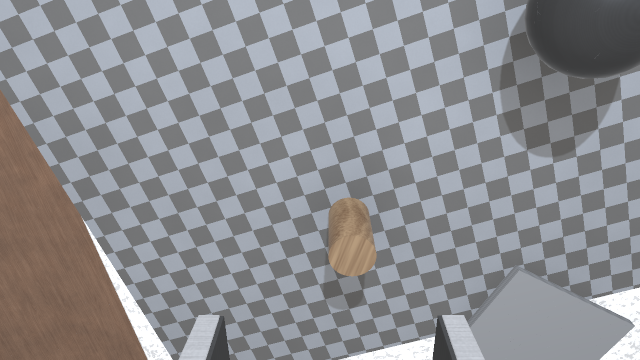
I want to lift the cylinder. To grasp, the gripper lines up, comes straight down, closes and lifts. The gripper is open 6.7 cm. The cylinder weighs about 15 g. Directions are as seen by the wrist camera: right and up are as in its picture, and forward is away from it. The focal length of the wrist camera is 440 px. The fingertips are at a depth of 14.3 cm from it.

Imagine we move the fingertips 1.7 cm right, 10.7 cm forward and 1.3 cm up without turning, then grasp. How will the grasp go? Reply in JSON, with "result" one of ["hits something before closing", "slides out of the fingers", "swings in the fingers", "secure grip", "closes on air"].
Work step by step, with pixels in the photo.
Open fingertips: (296, 248) and (415, 247)
Their height above the table: 3.9 cm
Way in: clear.
The fingers overlap it by 0.7 cm from their tips.
Width at the pads: 2.6 cm
Once gripped, the pads press on it head-on.
Weight: about 15 g
Center of mass: (350, 234), 0.1 cm horizontally from the middle of where it's gripped
The pads can hold that.
Answer: {"result": "secure grip"}

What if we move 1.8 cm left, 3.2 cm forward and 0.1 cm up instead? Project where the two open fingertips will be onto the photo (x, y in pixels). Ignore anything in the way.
(199, 308) and (368, 308)

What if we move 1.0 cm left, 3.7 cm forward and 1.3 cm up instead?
(222, 276) and (386, 275)

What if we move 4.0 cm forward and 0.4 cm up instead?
(247, 295) and (409, 294)

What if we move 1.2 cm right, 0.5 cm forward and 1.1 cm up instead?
(266, 301) and (466, 300)
